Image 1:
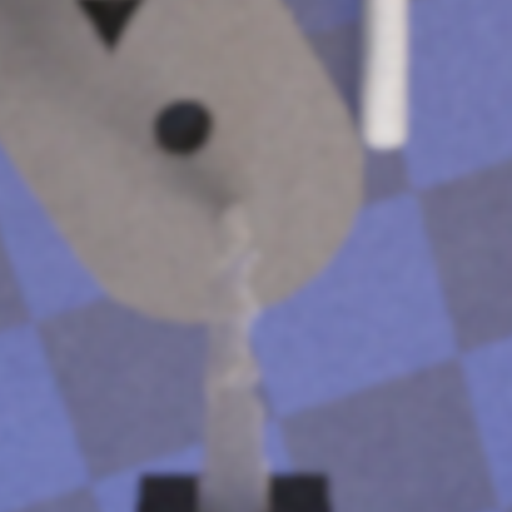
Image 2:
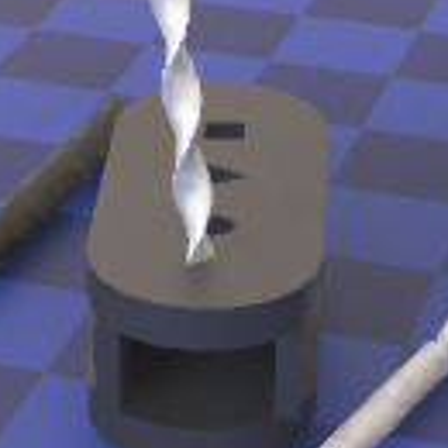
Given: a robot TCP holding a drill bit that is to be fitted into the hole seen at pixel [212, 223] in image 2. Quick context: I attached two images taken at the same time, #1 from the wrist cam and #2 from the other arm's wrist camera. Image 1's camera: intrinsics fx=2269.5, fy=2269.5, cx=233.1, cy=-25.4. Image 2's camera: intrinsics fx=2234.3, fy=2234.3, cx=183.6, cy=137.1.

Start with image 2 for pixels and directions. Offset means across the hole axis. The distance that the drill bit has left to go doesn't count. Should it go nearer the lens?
No
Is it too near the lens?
Yes
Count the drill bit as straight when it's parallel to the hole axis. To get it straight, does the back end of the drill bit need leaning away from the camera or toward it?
Toward the camera
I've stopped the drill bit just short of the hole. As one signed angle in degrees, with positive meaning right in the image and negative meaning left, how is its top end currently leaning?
-7°
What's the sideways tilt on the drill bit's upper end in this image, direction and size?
Left, 7°
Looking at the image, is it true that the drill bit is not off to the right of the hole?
Yes
